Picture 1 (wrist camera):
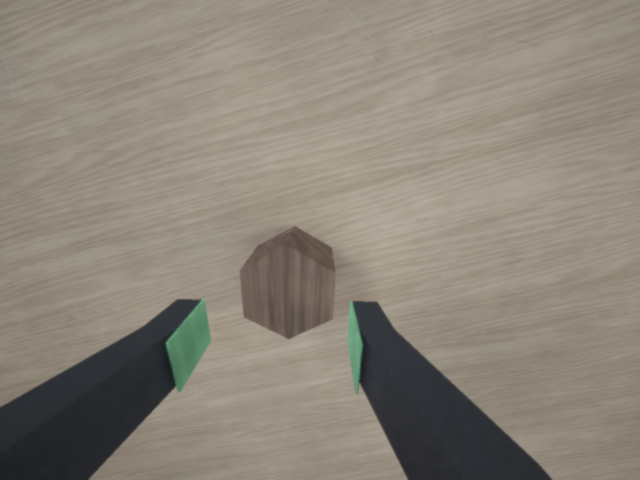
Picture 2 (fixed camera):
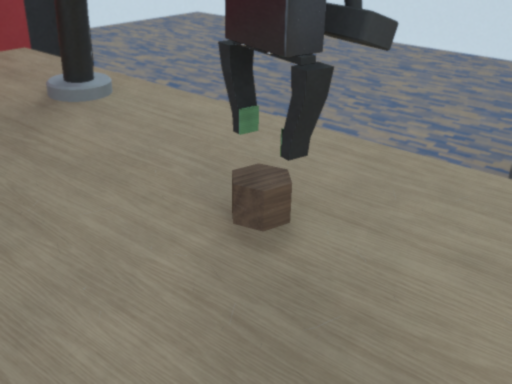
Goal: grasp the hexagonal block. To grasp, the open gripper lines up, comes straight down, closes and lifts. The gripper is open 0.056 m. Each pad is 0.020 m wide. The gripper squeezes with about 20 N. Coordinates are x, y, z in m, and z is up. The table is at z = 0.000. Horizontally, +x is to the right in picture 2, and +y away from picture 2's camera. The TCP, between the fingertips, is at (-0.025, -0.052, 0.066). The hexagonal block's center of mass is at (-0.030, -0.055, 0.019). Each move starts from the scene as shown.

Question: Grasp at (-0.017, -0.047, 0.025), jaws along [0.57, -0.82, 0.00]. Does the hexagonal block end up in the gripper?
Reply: Yes.

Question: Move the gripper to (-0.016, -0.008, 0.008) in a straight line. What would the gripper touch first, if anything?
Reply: The hexagonal block

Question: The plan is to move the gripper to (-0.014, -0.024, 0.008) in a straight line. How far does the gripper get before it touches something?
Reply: About 0.033 m
